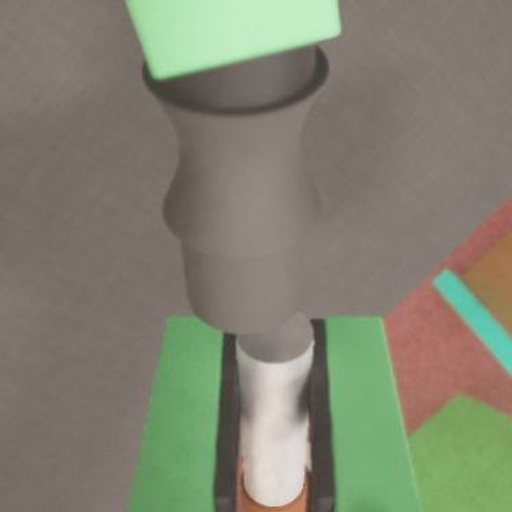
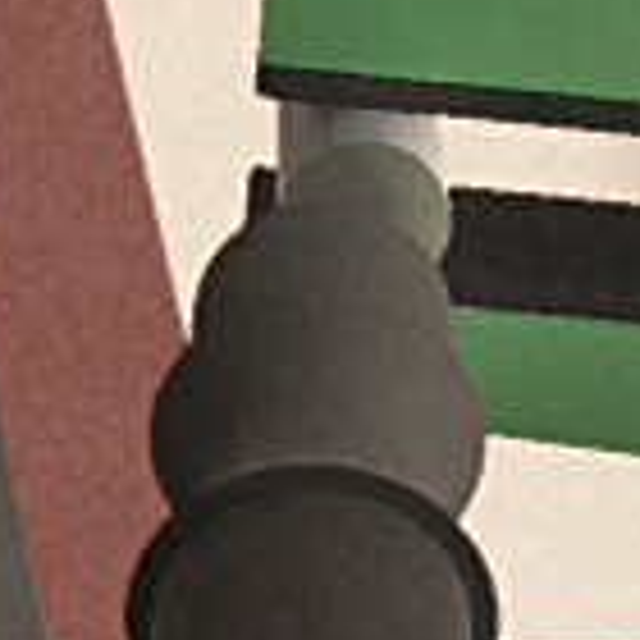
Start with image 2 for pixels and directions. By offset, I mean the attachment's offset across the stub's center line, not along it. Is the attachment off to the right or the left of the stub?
It's off to the left.
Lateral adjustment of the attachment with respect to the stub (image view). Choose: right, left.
Right
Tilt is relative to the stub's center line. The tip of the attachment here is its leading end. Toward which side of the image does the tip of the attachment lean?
Right
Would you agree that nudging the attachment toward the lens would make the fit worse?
No
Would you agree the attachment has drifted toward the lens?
No
